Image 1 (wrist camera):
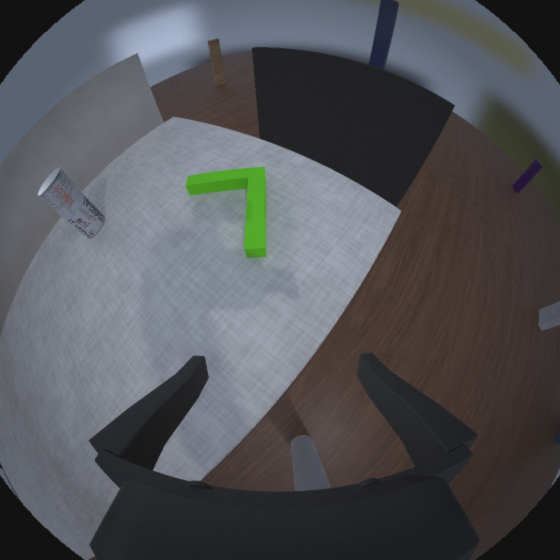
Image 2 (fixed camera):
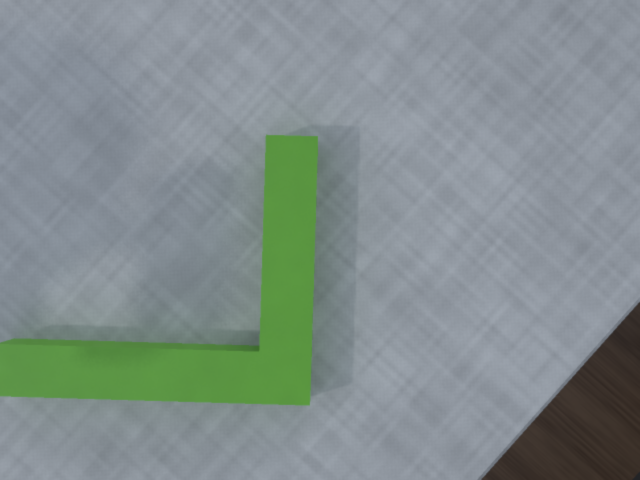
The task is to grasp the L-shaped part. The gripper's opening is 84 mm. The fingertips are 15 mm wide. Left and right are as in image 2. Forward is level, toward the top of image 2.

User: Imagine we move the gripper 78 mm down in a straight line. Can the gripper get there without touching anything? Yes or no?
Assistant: Yes
